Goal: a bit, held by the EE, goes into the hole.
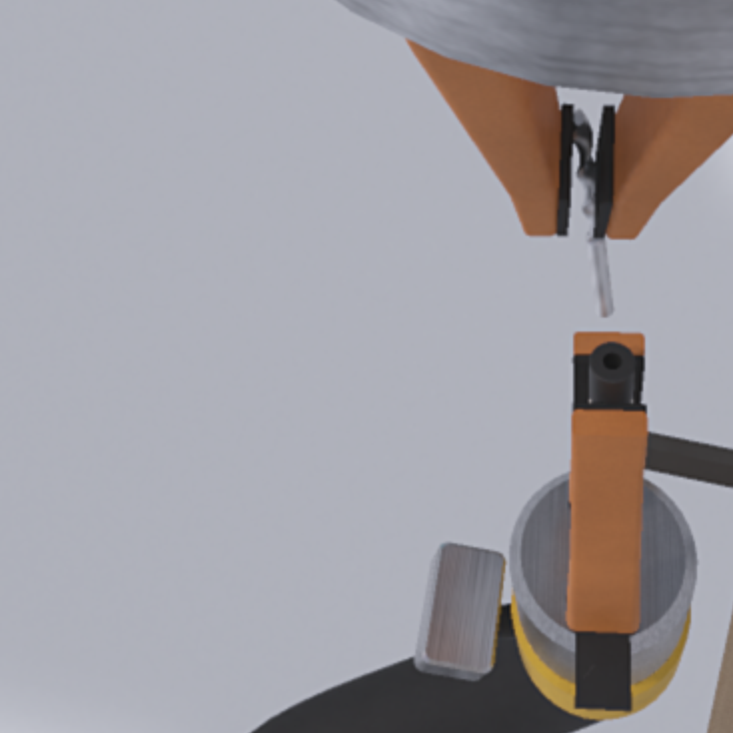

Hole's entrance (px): (612, 361)
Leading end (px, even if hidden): (604, 311)
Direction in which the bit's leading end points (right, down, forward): [0.15, 0.63, 0.77]
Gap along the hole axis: 12.9 mm
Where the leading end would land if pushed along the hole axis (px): (604, 338)
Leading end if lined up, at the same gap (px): (613, 333)
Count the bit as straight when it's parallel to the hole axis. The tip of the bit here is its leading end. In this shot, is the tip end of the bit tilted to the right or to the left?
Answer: It's tilted to the right.
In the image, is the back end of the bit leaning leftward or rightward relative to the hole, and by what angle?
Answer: Leftward, 5°
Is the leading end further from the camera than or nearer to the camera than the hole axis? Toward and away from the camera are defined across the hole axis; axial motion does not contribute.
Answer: Further
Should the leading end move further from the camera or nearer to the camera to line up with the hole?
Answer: Nearer
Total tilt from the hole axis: 5°
